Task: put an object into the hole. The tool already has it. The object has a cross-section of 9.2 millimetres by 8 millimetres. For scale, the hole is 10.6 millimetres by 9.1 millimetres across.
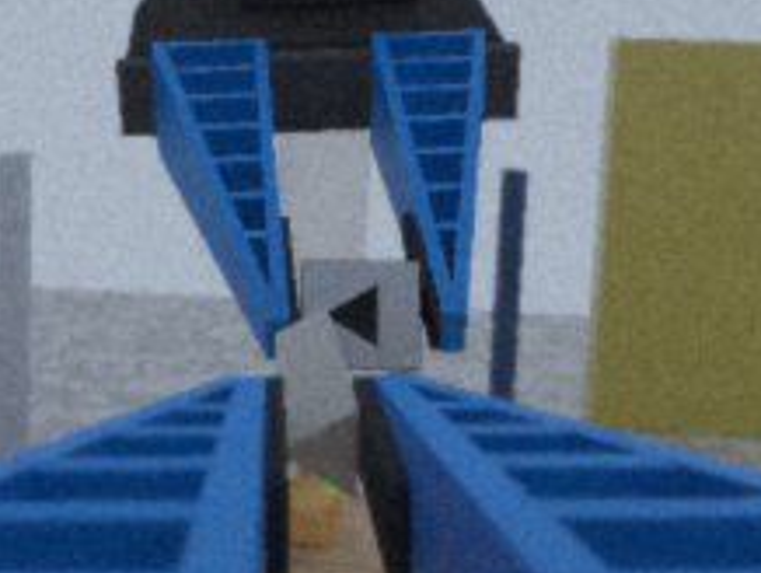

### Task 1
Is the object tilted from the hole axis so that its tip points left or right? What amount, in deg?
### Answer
Left, 4 degrees
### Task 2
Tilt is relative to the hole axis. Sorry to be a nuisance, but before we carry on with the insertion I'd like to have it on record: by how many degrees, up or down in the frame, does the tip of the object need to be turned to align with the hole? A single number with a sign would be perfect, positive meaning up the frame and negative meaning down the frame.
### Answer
-8°
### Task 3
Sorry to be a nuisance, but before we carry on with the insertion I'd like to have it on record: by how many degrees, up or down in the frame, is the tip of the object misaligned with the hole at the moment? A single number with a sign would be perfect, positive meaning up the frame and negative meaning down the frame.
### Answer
+8°
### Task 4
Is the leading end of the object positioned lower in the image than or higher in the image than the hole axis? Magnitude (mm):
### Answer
Lower, 3.1 mm
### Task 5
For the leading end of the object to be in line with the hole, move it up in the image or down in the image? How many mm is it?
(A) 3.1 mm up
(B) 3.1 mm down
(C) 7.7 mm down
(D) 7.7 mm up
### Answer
A
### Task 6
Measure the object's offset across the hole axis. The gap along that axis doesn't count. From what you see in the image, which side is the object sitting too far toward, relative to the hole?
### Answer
The left
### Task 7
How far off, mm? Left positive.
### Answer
8.0 mm
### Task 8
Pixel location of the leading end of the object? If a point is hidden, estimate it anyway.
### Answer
(309, 334)
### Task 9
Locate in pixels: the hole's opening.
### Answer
(360, 315)
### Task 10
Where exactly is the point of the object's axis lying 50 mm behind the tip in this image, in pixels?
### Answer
(320, 397)
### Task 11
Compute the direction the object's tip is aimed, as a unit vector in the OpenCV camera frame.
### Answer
[0.02, -0.07, 1.00]
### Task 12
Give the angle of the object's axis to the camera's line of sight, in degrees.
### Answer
9 degrees
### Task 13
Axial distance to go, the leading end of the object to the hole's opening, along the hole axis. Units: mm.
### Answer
Hard to tell when looking along the axis: probably 0 to 22 mm. A look from the side would help.
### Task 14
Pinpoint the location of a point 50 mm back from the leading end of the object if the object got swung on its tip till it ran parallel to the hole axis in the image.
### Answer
(293, 340)
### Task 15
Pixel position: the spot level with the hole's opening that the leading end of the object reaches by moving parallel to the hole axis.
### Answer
(309, 334)
